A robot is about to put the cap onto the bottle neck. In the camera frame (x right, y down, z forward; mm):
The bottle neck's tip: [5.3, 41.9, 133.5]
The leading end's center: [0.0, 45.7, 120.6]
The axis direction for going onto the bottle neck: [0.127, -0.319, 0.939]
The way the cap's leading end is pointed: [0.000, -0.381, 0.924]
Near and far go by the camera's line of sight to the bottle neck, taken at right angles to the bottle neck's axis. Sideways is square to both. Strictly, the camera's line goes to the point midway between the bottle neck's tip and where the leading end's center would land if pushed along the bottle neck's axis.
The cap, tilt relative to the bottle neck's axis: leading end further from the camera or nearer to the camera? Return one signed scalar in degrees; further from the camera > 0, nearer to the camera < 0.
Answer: -3
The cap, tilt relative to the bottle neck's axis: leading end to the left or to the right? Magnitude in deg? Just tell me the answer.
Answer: 8 degrees left
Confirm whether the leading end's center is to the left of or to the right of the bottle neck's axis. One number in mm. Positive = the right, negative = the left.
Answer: -3.6
